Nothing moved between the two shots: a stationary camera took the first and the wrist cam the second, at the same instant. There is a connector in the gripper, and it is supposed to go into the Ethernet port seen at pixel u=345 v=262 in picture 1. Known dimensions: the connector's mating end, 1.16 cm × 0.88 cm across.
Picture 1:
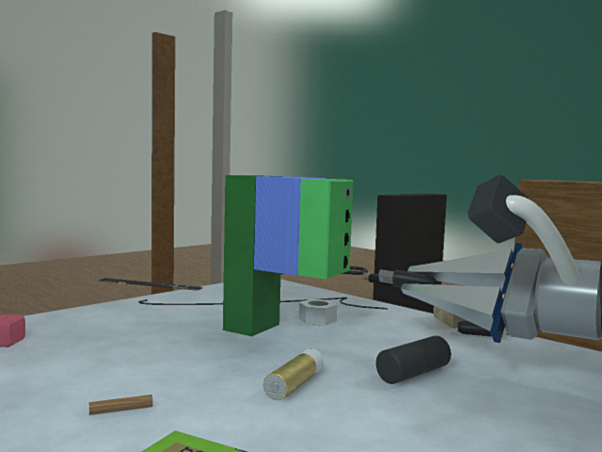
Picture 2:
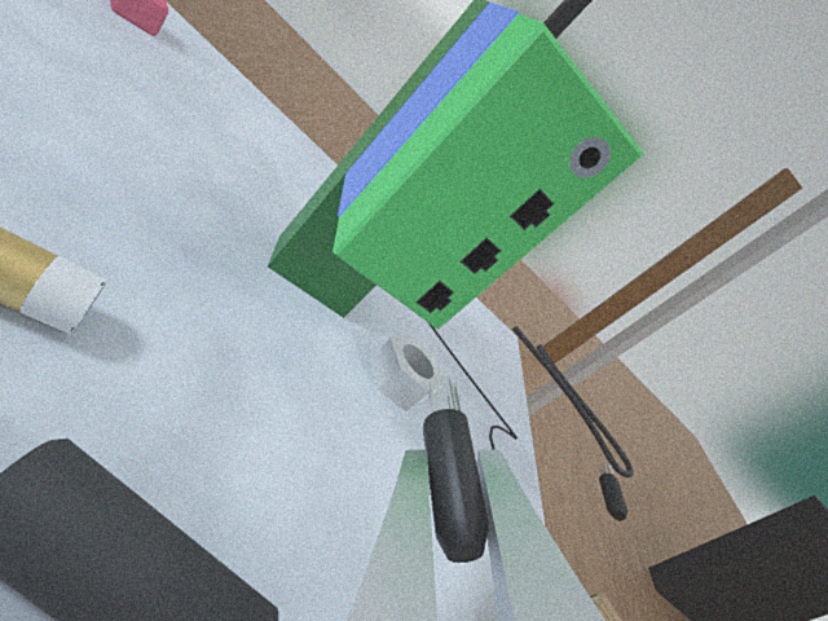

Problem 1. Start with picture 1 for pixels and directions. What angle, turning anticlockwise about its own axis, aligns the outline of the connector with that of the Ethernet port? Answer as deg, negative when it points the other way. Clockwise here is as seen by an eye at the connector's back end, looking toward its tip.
-42
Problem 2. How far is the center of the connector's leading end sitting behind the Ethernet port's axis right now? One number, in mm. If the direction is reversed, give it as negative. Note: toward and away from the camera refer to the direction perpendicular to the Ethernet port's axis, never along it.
11
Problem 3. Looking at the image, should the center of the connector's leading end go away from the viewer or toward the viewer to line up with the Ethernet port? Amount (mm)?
11 mm toward
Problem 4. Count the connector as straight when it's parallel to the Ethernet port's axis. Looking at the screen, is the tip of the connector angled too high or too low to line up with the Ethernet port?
Too high
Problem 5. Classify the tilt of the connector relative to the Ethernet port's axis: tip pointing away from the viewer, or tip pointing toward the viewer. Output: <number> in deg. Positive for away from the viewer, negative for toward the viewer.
-6
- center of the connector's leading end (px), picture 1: [379, 275]
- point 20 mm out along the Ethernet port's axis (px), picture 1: [363, 264]
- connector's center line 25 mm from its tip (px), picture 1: [404, 279]
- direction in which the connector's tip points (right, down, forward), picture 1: [-0.91, -0.12, 0.40]
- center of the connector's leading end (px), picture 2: [438, 387]
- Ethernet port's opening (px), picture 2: [434, 297]
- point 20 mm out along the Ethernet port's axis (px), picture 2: [439, 328]
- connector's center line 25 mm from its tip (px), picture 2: [449, 451]
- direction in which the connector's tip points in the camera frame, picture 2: [-0.07, -0.68, 0.73]
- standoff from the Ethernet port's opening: 35 mm
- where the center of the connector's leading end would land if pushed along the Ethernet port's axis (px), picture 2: [431, 326]
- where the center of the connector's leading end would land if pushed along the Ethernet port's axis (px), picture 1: [348, 271]
